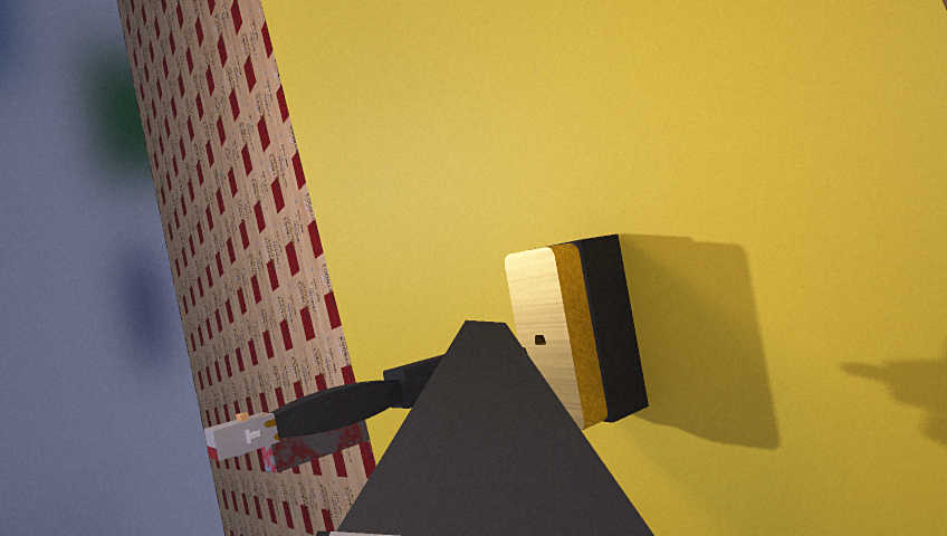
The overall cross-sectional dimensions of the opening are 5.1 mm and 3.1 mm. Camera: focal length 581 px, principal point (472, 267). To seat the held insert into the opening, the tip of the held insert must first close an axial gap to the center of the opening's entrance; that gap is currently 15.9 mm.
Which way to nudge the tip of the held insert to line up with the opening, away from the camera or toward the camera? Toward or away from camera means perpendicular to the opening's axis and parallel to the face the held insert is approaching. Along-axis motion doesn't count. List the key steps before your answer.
Tip at (523, 350), opening at (540, 339)
Gap along the axis ≈ 15.9 mm
Pushed straight in, it lands at (563, 339)
Its miss has a component of 22.4 px toward the camera
Scale that way ≈ 2.29 px/mm
Offset = 22.4 / 2.29 = 9.8 mm
Answer: away

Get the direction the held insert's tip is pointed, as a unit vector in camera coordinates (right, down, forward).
[0.78, -0.13, 0.61]

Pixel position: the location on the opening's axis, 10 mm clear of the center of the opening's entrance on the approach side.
(515, 346)

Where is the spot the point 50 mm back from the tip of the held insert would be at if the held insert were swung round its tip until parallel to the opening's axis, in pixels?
(359, 399)

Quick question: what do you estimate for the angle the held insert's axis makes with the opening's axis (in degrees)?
0°
